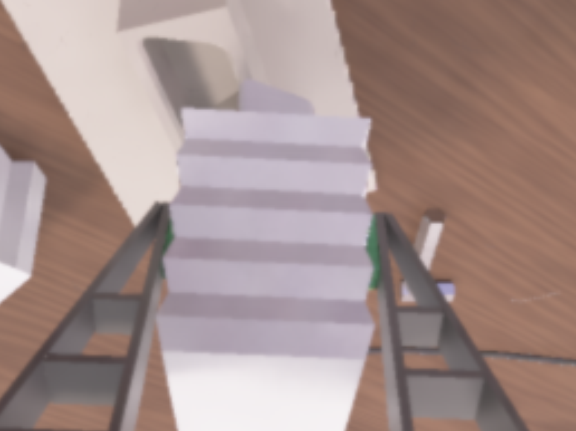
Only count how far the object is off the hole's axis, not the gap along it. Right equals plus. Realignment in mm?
-15 mm

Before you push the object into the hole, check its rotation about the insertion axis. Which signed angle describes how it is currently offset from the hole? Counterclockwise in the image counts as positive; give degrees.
-16°

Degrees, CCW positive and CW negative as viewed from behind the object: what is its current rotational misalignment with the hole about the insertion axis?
-16°

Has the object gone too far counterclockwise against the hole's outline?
No

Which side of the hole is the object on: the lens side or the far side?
the far side

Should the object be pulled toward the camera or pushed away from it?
pulled

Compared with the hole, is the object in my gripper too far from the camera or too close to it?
It's too far from the camera.

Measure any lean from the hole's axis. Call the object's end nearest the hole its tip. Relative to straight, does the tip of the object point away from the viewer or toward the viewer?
toward

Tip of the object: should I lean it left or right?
Left.
